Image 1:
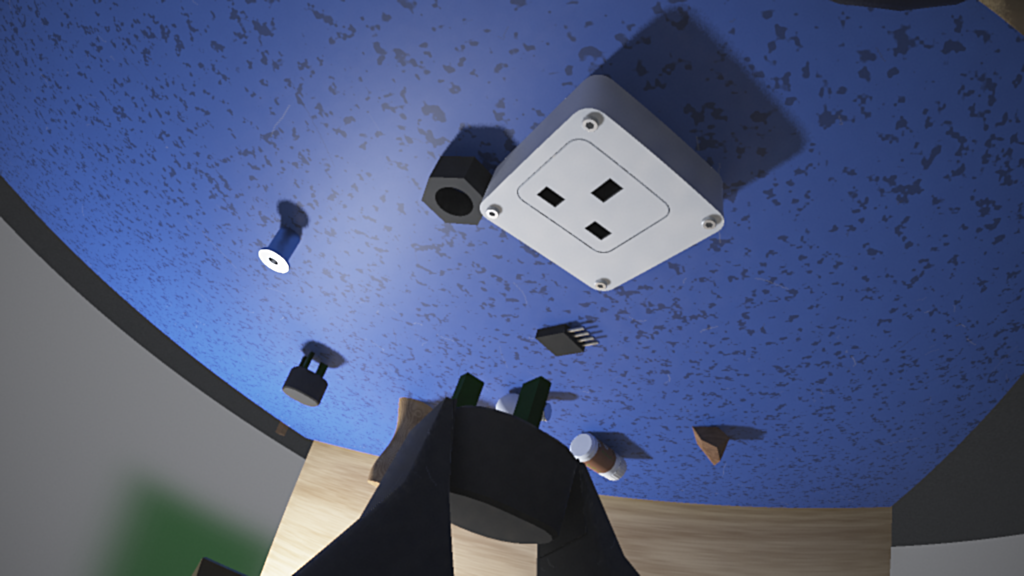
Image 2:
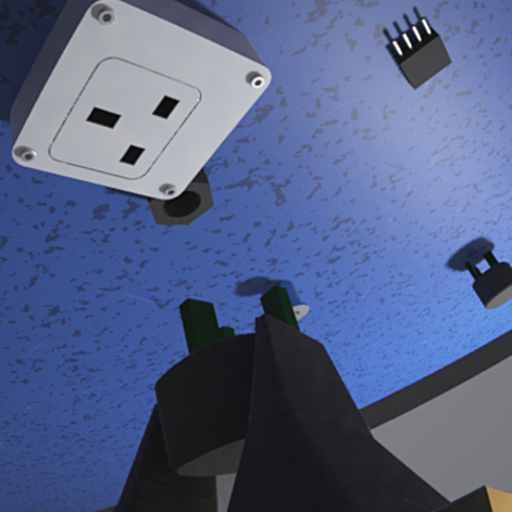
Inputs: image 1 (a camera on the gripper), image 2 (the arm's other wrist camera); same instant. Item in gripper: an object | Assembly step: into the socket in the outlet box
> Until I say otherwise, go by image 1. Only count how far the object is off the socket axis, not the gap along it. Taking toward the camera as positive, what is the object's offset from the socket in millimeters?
-11.1 mm
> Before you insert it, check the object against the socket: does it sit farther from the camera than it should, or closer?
Farther
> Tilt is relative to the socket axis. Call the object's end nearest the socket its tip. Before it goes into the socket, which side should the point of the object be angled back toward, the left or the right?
It should be angled back toward the left.
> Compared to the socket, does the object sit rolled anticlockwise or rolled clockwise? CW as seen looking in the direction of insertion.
clockwise
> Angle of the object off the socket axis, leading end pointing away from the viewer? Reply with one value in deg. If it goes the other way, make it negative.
5.5
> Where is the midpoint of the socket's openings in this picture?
[592, 201]
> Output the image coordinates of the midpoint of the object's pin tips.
[521, 388]
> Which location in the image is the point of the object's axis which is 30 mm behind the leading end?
[489, 484]
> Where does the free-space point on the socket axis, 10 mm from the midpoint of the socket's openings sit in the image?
[587, 222]
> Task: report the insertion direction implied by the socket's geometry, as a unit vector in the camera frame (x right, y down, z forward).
[0.26, -0.79, 0.56]
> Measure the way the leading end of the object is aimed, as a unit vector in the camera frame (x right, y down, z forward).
[0.28, -0.73, 0.63]
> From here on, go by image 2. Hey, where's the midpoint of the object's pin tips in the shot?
[218, 307]
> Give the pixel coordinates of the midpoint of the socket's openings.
[123, 124]
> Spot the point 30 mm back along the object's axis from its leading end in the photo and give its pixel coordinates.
[246, 415]
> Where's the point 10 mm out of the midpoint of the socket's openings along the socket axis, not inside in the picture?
[129, 144]
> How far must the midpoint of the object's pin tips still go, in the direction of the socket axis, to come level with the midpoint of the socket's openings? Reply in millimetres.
67.8 mm
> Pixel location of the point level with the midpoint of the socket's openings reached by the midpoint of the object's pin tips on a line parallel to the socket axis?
[156, 136]
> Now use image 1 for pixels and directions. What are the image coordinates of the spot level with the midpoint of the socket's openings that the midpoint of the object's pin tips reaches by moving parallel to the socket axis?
[567, 218]
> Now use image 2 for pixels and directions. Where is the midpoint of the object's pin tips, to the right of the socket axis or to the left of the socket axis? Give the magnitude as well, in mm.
right, 9.1 mm
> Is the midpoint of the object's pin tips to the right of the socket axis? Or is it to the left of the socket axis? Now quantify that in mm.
right, 9.1 mm
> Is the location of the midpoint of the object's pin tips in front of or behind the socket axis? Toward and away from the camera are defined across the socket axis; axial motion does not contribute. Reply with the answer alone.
behind
